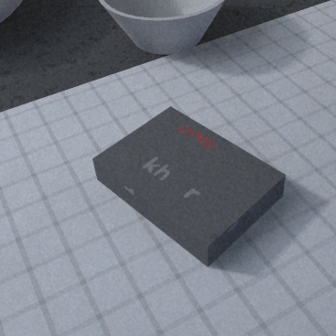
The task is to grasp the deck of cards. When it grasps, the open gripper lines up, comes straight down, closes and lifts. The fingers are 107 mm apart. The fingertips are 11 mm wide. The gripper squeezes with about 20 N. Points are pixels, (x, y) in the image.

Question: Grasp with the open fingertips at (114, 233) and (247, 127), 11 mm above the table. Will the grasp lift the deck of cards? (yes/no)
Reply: yes
